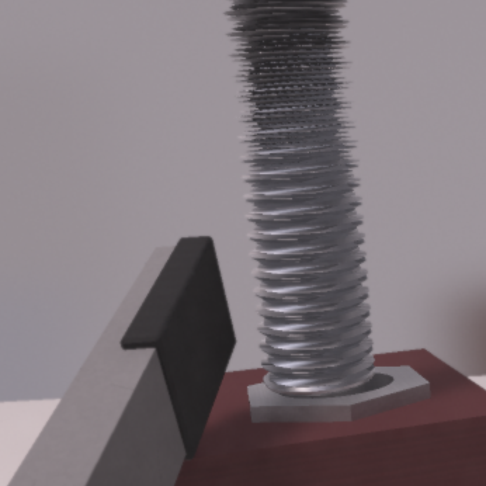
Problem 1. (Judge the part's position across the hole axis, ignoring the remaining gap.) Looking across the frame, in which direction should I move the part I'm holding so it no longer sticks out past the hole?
To the right.
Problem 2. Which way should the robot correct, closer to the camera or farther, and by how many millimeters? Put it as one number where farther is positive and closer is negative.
+4 mm
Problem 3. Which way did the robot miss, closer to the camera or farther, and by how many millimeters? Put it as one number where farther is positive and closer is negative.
-4 mm
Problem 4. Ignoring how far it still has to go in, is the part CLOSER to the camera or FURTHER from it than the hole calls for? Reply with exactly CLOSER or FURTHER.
CLOSER
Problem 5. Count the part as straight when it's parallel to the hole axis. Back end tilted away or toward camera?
toward
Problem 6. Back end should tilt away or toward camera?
away
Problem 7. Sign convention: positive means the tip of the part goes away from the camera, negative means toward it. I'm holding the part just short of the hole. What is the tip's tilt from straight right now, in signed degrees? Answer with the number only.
7
